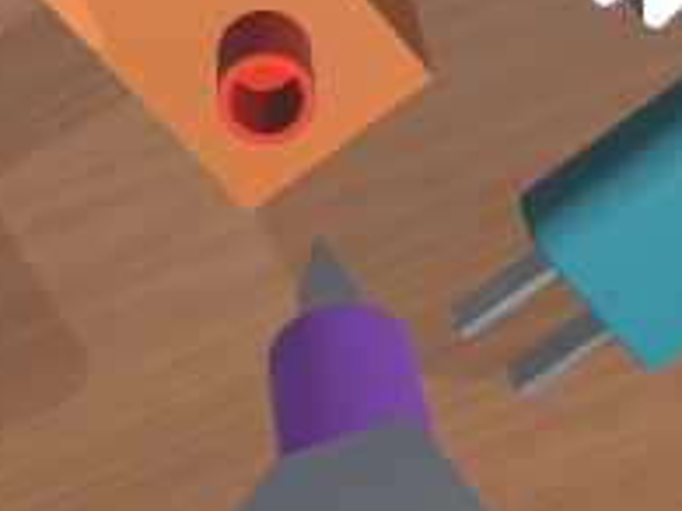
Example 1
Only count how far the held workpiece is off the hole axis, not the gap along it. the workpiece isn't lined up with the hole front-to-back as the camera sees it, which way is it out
back, away from the camera
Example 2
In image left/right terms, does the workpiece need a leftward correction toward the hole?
Yes
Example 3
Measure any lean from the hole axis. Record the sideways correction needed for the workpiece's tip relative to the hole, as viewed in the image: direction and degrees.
Right, 3°
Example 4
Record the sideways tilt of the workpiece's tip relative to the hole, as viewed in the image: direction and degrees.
Left, 3°
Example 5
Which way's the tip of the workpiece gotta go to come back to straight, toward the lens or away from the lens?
Away
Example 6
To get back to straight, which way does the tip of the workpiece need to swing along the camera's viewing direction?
Away from the camera
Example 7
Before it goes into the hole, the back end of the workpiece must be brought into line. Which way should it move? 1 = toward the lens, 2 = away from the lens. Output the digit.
1
